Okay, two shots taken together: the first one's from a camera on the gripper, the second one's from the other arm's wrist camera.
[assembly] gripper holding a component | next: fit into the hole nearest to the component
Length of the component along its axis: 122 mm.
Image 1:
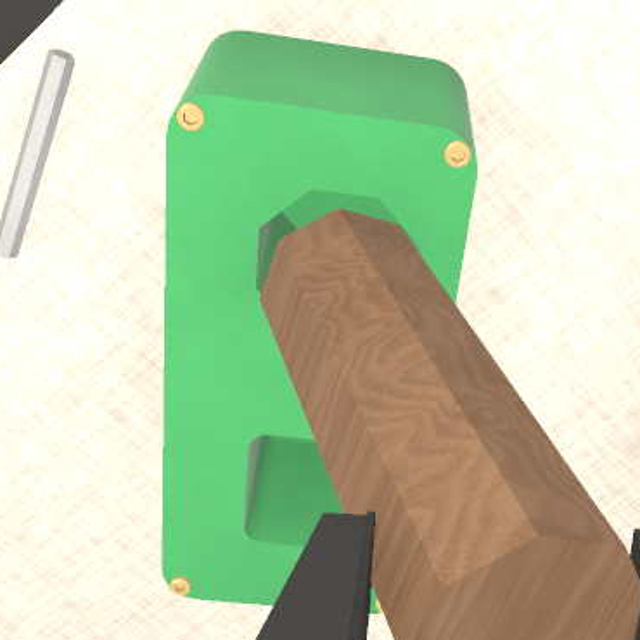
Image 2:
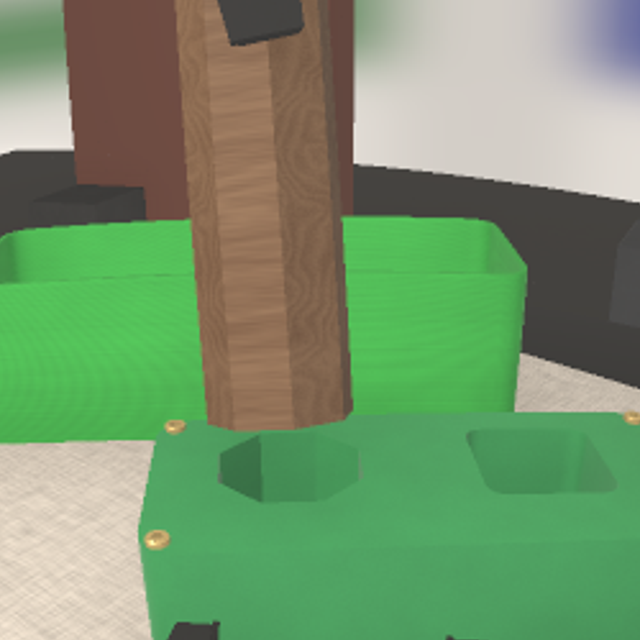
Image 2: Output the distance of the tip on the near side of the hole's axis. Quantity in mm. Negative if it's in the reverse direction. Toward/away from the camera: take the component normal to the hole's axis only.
-2

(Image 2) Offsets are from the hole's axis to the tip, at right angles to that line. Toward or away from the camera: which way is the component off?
Away from the camera

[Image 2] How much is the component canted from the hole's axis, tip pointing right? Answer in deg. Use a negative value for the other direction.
2.7

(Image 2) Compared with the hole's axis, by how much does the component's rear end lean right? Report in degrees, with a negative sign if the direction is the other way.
-2.7

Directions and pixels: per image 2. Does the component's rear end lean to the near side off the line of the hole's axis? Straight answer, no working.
No

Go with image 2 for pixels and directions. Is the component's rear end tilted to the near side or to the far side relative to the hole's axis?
Far side

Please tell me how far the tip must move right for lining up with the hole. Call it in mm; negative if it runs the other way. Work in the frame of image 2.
2
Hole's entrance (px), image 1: (337, 268)
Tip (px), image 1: (343, 287)
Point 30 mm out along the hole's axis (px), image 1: (331, 327)
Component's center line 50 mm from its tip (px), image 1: (401, 394)
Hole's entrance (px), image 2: (290, 465)
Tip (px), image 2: (281, 416)
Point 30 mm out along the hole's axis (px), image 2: (287, 363)
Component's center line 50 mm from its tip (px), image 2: (267, 229)
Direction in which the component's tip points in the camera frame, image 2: [0.06, 0.94, 0.33]
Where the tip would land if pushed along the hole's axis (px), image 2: (282, 462)
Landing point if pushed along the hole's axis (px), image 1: (346, 261)
